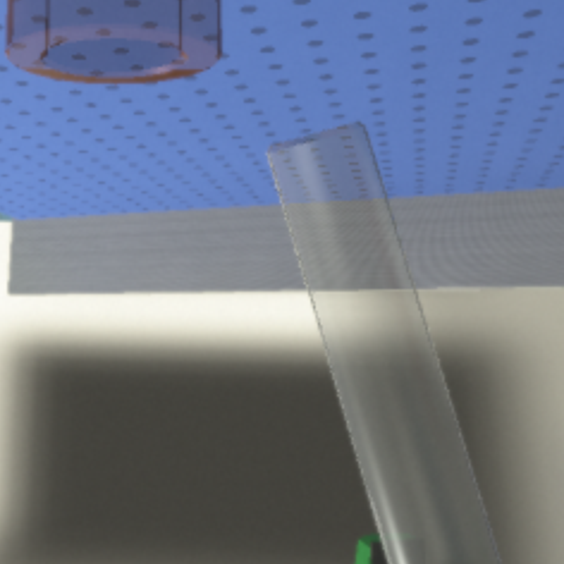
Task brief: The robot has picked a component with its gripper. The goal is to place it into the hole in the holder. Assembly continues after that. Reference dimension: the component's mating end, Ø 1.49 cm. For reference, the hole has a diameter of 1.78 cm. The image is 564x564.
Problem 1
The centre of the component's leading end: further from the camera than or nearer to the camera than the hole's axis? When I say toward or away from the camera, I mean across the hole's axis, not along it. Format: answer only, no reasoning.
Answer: Further
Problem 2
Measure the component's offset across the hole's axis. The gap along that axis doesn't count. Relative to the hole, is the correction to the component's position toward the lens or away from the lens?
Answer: Toward the lens
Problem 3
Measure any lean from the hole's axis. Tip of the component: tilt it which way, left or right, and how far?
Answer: 15° to the right
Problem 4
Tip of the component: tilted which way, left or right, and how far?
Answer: 15° to the left
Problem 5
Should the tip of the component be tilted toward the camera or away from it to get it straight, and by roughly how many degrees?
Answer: Away from the camera, 8°
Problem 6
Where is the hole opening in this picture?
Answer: (113, 60)
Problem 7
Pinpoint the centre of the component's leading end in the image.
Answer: (313, 133)
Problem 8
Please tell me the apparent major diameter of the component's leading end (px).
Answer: 92 px
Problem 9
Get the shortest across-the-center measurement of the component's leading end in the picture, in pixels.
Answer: 1 px
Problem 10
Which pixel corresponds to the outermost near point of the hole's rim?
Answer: (102, 40)
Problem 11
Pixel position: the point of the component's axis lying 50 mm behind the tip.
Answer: (414, 465)
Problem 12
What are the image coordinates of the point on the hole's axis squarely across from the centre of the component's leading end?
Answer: (113, 110)
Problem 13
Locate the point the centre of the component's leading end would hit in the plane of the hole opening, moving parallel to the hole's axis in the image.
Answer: (311, 89)
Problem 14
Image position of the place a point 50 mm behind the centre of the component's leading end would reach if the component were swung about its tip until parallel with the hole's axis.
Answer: (327, 489)
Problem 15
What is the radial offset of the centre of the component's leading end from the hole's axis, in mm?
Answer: 34 mm
